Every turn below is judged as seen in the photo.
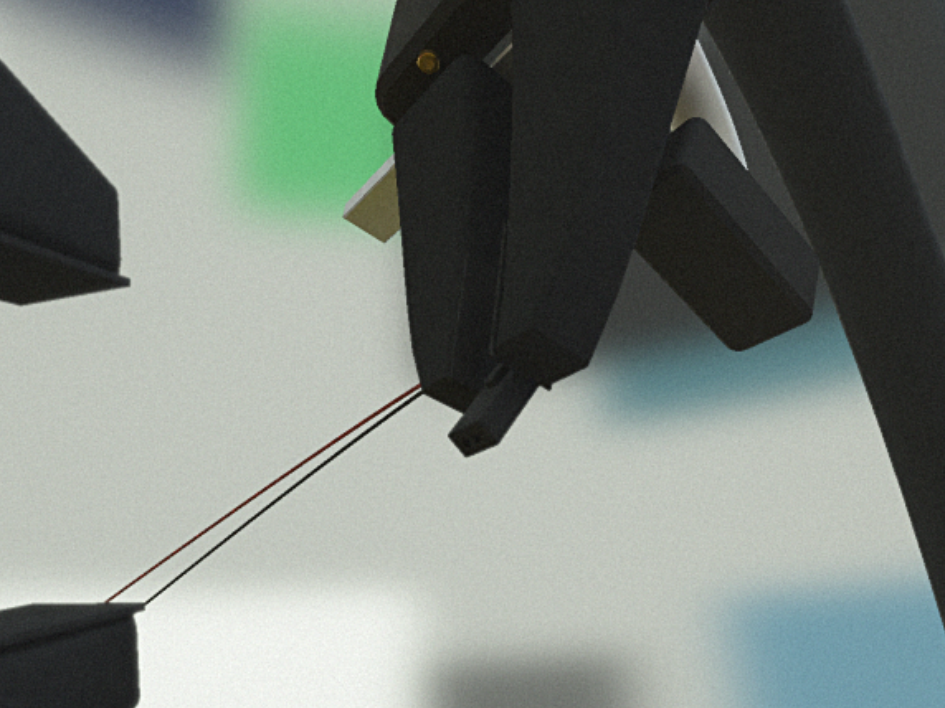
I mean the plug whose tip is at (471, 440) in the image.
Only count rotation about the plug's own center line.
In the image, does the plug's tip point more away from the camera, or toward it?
Toward
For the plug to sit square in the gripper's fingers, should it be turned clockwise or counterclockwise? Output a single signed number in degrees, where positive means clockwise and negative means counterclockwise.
0
